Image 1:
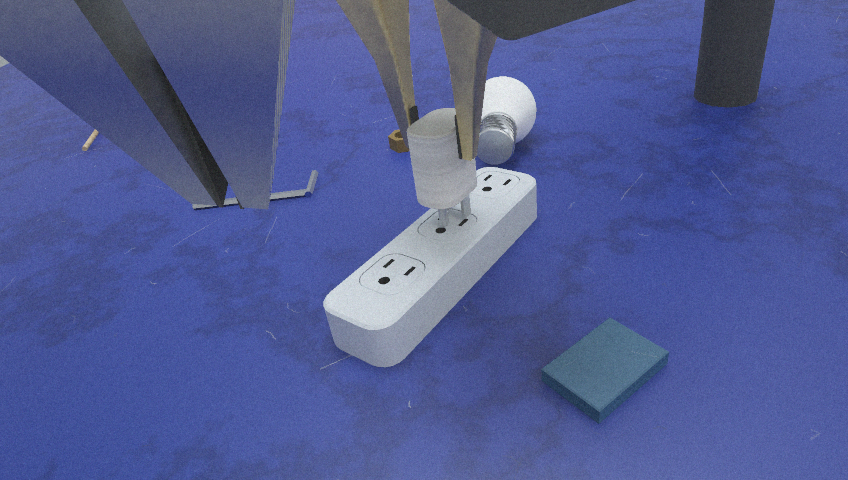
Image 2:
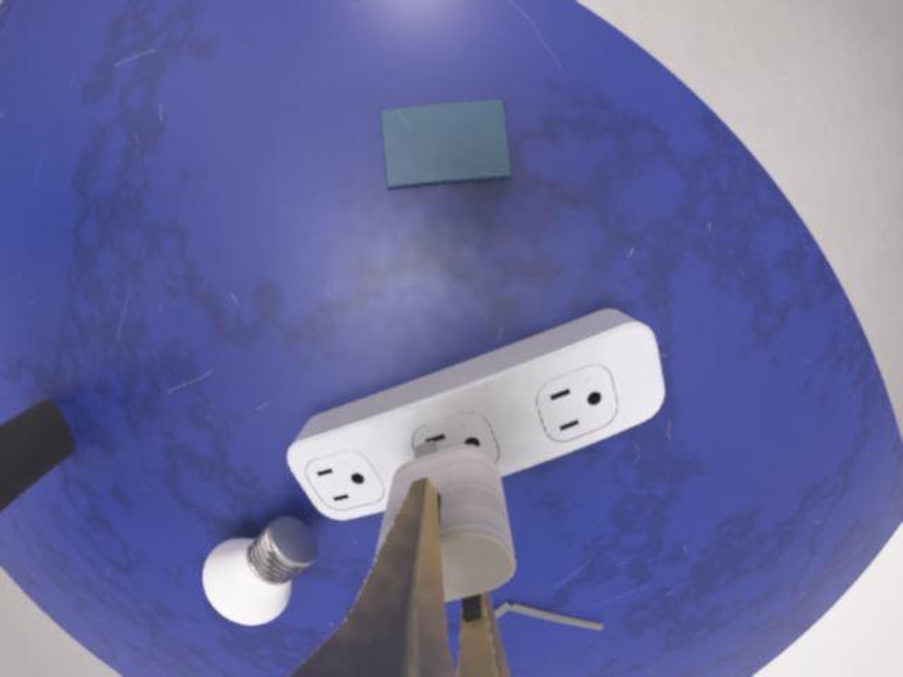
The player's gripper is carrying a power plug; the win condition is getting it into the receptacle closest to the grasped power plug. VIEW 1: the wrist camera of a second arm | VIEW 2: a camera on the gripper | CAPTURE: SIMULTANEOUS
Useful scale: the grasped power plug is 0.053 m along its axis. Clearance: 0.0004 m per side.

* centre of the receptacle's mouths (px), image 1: (447, 224)
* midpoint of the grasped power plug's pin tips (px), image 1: (451, 218)
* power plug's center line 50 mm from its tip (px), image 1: (439, 128)
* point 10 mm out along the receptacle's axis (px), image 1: (445, 207)
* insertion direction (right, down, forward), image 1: [0.12, 0.82, 0.55]
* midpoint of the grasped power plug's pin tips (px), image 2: (446, 454)
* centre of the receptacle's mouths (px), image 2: (456, 449)
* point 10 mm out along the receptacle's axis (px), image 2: (456, 465)
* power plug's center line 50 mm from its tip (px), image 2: (444, 564)
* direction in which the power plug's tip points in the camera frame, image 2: [0.00, -0.27, 0.96]
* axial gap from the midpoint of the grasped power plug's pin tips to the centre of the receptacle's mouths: 1.4 mm
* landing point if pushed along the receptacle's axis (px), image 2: (446, 451)
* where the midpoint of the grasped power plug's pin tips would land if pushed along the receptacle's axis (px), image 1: (451, 221)

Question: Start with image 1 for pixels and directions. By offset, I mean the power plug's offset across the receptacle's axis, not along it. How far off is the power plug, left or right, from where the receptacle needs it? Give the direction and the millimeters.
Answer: 2.2 mm right

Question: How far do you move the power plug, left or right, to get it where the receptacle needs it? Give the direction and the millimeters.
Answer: 2.2 mm left

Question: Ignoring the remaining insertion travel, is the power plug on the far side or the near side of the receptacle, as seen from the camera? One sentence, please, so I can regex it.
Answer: It is on the far side.

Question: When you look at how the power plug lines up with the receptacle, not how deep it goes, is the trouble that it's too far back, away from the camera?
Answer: Yes

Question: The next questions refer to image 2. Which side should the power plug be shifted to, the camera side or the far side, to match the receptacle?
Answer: The camera side, 1.1 mm.

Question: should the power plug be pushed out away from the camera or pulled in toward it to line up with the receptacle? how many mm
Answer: pulled in toward the camera, 1.1 mm
